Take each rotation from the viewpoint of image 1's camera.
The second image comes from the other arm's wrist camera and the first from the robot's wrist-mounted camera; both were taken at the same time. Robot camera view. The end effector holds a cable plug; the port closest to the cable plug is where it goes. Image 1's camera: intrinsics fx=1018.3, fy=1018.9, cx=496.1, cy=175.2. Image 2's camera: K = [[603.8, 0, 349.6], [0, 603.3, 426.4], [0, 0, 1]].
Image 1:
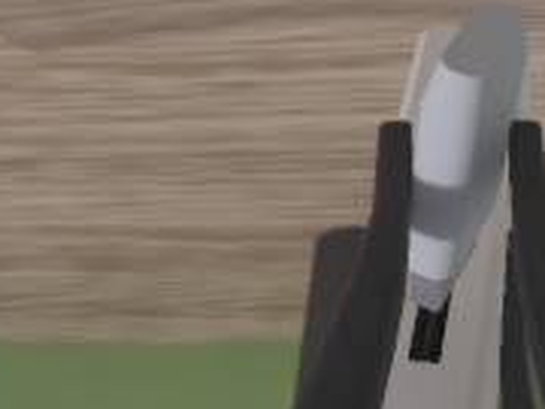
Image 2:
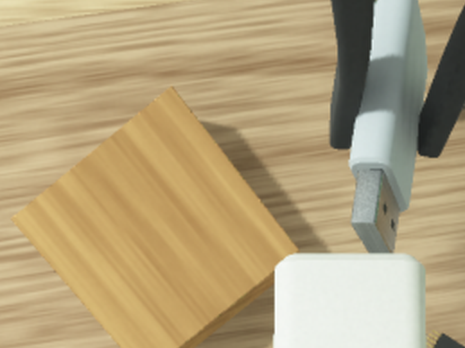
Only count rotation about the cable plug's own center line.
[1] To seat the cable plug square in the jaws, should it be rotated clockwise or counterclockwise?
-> Counterclockwise
